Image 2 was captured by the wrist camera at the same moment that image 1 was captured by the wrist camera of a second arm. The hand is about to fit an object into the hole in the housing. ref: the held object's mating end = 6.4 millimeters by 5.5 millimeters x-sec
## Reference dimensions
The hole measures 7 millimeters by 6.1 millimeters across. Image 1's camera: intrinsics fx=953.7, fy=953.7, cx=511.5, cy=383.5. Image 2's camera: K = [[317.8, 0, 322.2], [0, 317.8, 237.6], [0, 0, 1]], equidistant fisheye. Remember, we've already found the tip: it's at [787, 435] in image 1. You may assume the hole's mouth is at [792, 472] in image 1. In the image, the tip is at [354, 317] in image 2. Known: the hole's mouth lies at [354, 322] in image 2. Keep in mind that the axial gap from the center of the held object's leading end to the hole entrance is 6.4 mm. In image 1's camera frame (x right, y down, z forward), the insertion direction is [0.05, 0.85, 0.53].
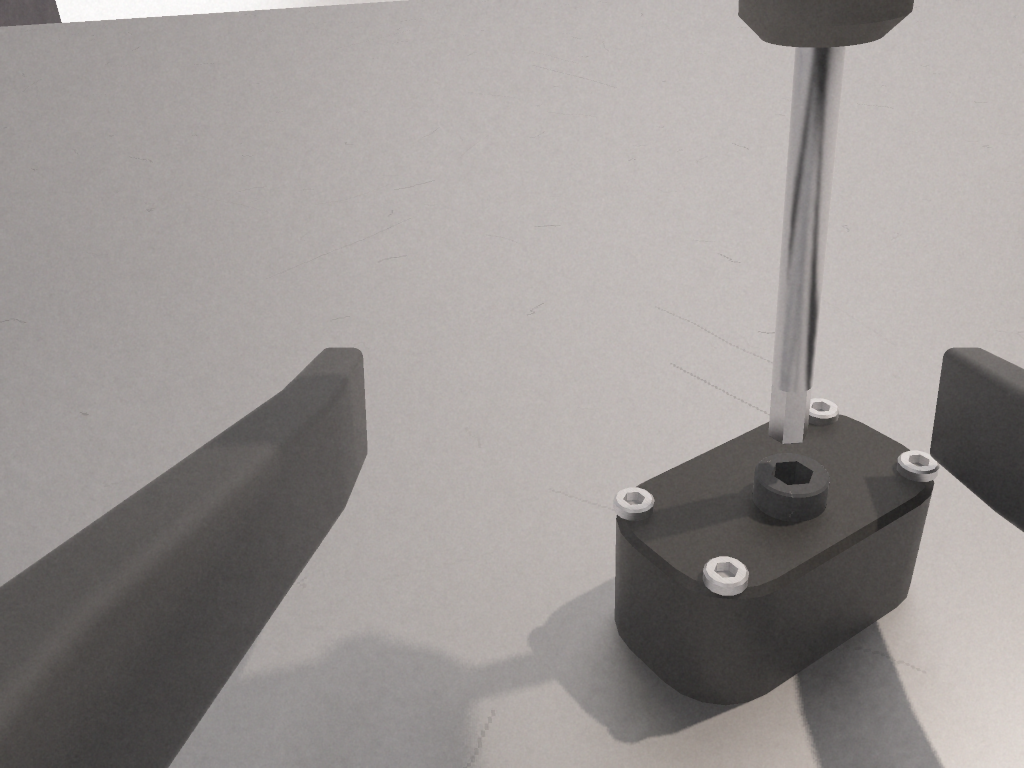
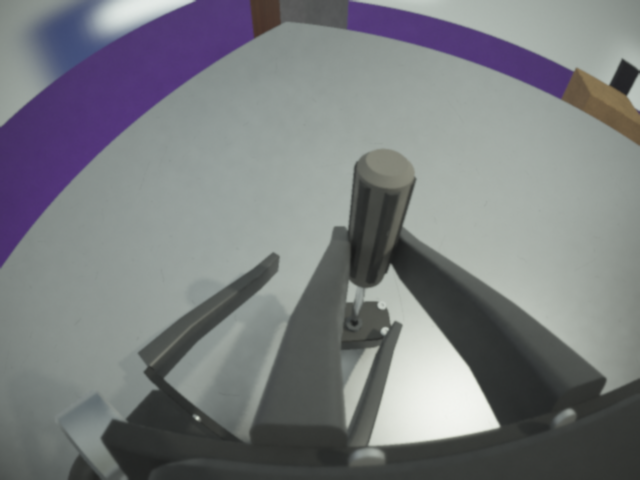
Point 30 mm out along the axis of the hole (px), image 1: [814, 310]
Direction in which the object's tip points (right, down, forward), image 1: [0.07, 0.87, 0.50]
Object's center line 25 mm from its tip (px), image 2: [358, 302]
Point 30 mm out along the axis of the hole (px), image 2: [358, 307]
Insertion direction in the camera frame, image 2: [-0.01, 0.56, 0.83]
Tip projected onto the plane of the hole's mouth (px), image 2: [354, 320]
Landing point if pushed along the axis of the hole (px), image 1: [783, 467]

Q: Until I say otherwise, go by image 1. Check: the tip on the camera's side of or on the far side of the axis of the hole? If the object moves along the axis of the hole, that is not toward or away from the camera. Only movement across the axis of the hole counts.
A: Far side

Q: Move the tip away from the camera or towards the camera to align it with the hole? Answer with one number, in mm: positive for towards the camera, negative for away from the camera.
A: 1.2

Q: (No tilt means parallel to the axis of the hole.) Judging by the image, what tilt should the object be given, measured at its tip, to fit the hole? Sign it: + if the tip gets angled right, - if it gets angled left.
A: -2°

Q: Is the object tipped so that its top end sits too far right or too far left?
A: left

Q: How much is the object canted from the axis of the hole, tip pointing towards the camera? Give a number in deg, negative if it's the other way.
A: 1
